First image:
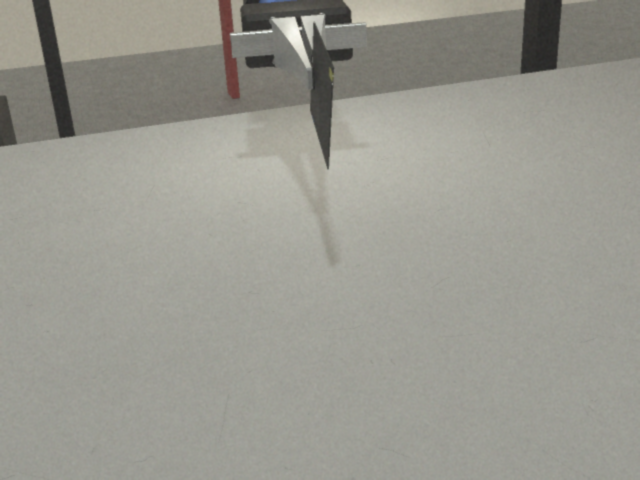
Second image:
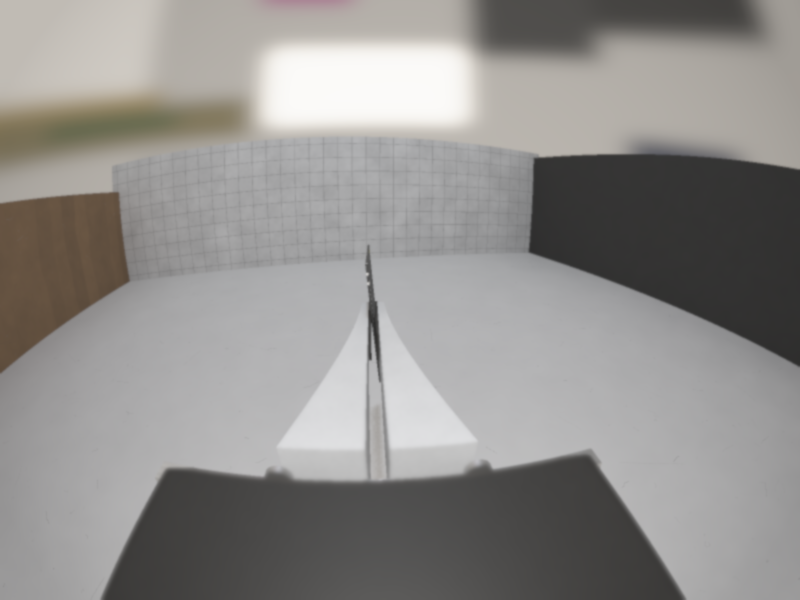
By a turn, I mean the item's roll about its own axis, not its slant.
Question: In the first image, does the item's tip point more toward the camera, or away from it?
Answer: toward

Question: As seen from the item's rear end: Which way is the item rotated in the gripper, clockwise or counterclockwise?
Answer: counterclockwise

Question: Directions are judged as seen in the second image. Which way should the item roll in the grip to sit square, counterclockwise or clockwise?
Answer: clockwise
